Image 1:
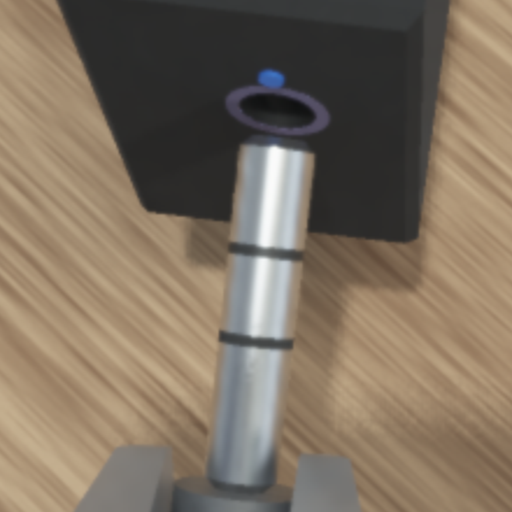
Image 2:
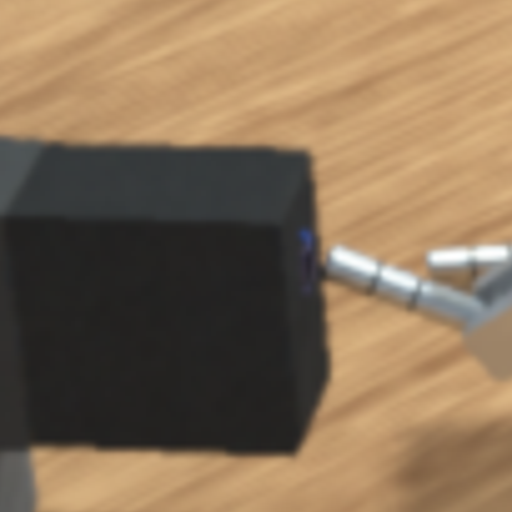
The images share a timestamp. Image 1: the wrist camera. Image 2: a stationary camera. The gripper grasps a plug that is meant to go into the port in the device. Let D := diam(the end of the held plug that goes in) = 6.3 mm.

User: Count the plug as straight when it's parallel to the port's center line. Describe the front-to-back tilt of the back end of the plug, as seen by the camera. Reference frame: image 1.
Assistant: Leaning away from the camera

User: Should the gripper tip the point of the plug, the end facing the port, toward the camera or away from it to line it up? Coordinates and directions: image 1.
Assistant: Away from it

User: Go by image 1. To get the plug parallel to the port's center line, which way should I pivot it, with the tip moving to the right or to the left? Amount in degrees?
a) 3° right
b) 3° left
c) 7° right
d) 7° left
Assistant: a

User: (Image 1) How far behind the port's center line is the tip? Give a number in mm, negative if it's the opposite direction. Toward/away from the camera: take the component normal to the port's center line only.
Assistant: -2

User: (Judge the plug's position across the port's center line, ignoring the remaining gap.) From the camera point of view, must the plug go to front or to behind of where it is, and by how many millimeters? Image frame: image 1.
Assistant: To behind, 2 mm
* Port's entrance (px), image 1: [277, 110]
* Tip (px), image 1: [278, 138]
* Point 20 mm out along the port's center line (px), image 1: [241, 331]
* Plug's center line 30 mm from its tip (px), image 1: [239, 488]
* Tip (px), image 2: [325, 260]
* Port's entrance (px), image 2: [307, 269]
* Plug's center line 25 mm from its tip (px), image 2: [458, 312]
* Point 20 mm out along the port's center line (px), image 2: [418, 272]
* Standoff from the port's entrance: 3 mm
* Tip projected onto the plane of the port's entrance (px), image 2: [307, 259]
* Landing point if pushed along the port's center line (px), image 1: [284, 104]
